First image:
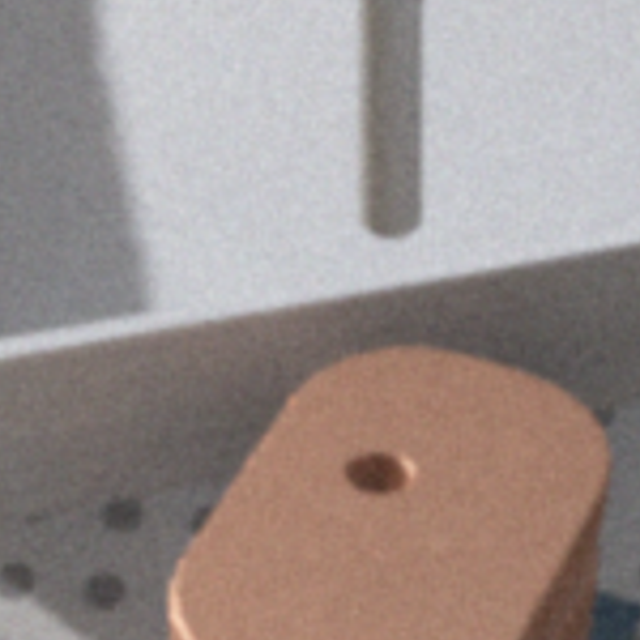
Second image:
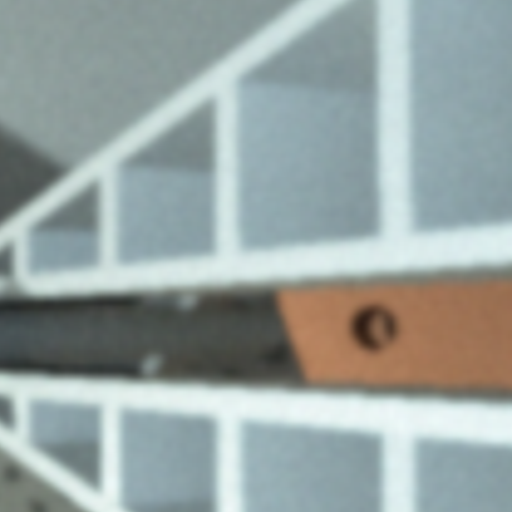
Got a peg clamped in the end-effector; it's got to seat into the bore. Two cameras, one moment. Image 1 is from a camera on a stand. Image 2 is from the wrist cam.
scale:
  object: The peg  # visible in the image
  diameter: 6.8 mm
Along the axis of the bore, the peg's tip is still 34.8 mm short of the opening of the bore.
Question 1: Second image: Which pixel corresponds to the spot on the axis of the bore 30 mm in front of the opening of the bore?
(285, 328)
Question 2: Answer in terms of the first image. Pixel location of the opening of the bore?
(378, 471)
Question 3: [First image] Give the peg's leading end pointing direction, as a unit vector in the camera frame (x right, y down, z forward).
[-0.06, 0.77, 0.64]
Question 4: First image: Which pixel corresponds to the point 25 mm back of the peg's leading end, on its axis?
(390, 23)
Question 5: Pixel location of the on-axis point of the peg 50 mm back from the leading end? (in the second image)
(34, 335)
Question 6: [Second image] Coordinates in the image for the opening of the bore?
(373, 327)
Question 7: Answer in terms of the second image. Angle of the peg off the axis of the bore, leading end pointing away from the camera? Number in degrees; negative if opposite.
-4.3
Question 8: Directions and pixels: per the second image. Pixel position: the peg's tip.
(265, 330)
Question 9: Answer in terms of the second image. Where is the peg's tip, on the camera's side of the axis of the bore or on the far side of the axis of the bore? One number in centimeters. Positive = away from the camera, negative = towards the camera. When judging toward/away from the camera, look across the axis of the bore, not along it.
0.06
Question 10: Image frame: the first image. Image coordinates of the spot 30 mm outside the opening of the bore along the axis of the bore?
(394, 261)
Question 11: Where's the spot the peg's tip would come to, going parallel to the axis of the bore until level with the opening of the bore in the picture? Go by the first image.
(372, 470)
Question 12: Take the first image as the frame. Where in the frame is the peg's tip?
(390, 224)
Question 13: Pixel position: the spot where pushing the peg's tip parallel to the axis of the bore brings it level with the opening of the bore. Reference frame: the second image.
(369, 329)
